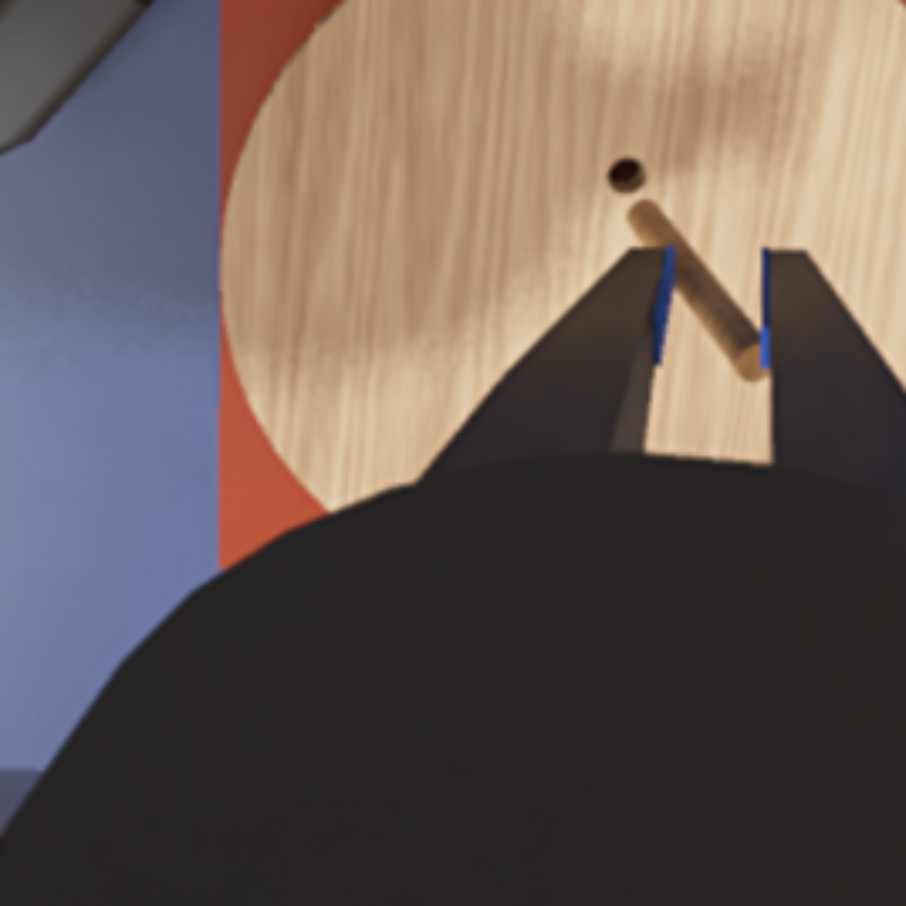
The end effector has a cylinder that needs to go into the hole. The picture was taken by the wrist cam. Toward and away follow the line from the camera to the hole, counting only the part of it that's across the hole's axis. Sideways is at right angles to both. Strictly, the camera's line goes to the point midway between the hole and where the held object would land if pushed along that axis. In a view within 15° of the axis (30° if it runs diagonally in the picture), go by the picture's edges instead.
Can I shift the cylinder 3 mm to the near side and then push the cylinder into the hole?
Not yet. That move goes the wrong way. Tilt the cylinder's tail end 7° left and 8° to the near side, pivoting on its tip. Shift the cylinder 3 mm to the far side. Then slide it straight in.
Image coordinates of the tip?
[643, 215]
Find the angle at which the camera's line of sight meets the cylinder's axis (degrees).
31°
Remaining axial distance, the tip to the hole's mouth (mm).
27 mm
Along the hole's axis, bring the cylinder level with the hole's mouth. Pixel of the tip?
[620, 162]
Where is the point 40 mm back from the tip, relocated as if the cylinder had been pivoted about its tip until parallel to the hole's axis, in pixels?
[690, 324]
